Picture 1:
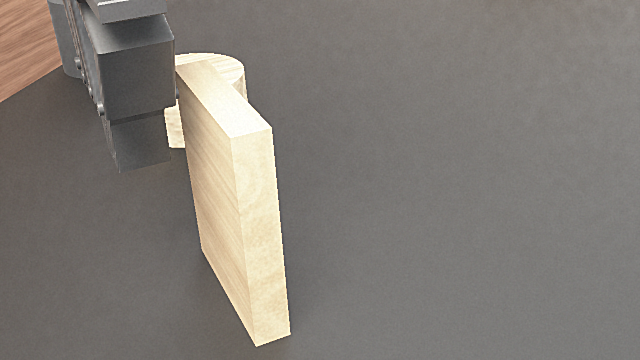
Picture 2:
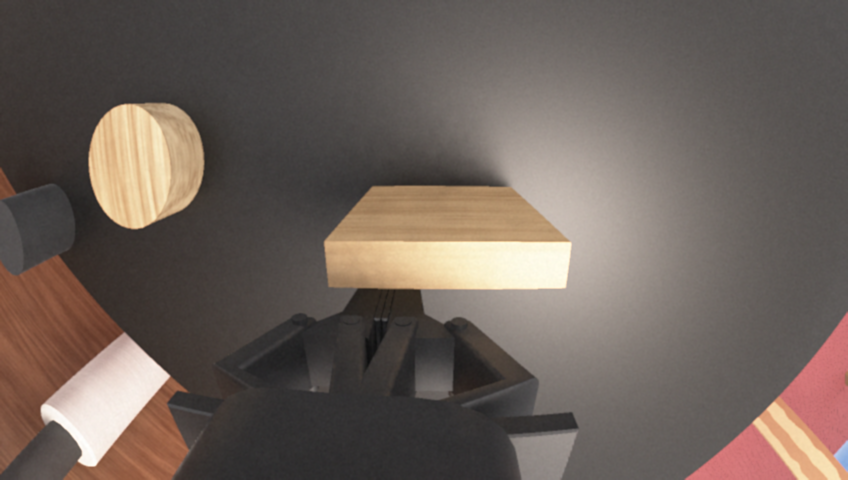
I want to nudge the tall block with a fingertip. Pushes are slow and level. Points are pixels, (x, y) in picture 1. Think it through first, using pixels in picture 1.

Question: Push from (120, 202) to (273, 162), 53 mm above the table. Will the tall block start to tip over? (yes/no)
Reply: Center of mass: (230, 199)
The push is 53 mm up, and the edge of the base is 7 mm past the center of mass.
Tipping takes table friction over about 0.1, and most tables have more.
Answer: yes
